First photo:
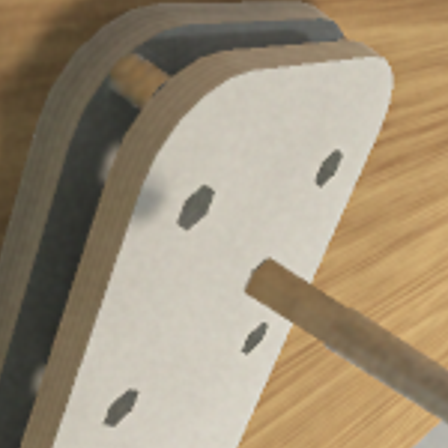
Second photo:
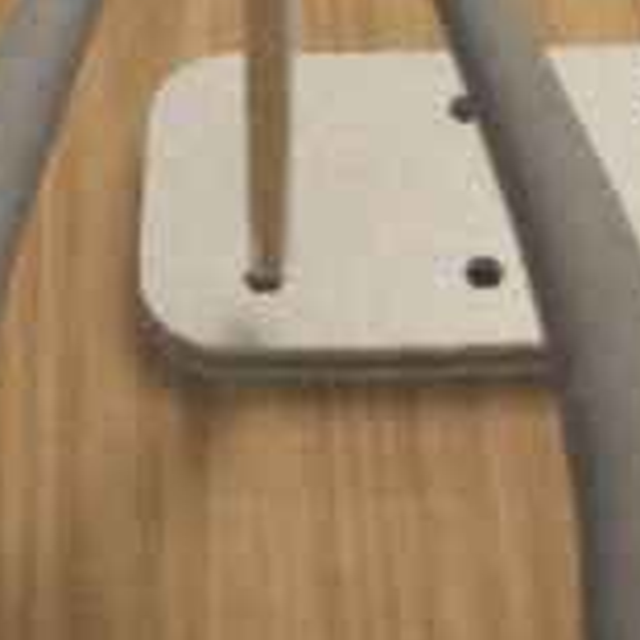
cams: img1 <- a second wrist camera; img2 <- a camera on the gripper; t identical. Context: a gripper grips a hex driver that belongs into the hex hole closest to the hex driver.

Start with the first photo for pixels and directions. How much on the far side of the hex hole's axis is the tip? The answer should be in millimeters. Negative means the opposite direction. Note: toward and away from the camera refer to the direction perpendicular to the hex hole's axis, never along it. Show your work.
The first photo: tip at [258, 275], hex hole at [196, 207]
The second photo: tip at [268, 266], hex hole at [264, 276]
Let g be the gap along the axis, d the offset away from the first photo's camera, and s the offset downward in the first photo
s ≈ 2.9 mm
In the first photo it looks 8.4 mm out along the axis: 0.94 g + 0.35 d = 8.4
In the second photo it looks 1.5 mm out along the axis: 0.53 g + 0.73 d - 0.43 s = 1.5
Solving: g = 10.3 mm, d = -3.7 mm
So: -3.7
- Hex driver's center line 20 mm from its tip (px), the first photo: [414, 375]
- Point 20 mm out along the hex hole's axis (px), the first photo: [356, 311]
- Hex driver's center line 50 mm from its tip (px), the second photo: [269, 45]
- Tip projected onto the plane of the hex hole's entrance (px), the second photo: [268, 303]
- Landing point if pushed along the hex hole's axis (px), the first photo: [170, 219]
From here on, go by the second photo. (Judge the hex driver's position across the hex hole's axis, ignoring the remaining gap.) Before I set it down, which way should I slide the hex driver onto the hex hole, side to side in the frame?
Left
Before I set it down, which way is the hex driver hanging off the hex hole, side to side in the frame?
Right
